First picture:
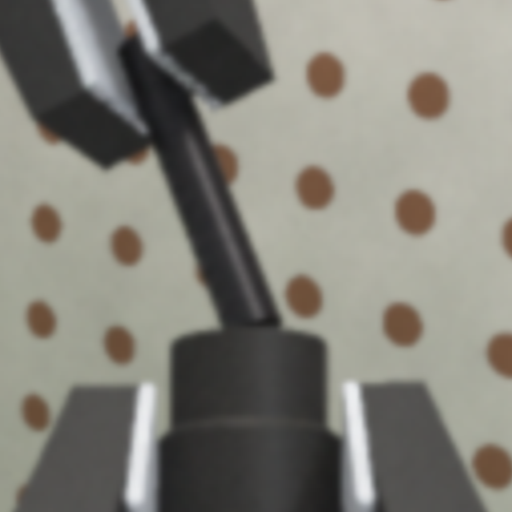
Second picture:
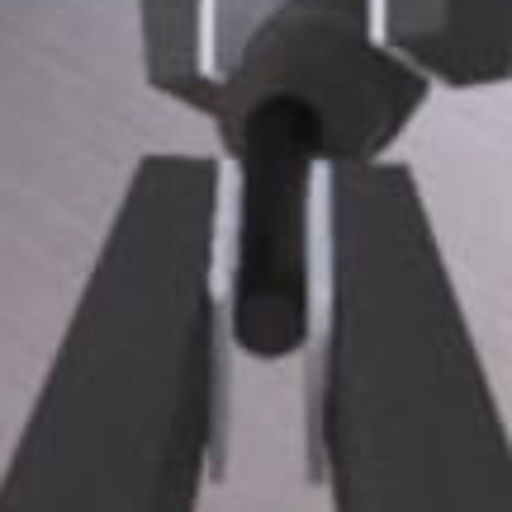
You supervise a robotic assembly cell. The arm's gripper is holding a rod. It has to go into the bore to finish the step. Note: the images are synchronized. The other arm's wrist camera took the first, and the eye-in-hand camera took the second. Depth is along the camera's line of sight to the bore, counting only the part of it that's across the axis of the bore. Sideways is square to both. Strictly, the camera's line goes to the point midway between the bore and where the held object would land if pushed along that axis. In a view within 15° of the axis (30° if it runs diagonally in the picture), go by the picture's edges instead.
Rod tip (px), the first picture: (255, 331)
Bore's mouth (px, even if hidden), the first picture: (248, 345)
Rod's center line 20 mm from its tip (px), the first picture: (201, 195)
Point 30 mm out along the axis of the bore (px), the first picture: (247, 118)
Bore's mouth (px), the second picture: (288, 126)
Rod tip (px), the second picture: (275, 125)
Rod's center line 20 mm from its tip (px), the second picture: (273, 207)
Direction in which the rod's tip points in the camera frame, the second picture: [0.01, -0.40, 0.92]
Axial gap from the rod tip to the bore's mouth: 0.0015 m
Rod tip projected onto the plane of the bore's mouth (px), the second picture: (280, 120)
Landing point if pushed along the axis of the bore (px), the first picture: (255, 343)
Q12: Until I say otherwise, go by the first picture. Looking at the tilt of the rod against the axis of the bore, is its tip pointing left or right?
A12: Right
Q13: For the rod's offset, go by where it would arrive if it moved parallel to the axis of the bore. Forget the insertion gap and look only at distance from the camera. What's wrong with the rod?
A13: Too close to the camera.
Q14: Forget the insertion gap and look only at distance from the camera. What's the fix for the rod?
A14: Move it away from the camera.
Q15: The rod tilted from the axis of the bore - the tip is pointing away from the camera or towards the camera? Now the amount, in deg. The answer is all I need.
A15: 8° towards
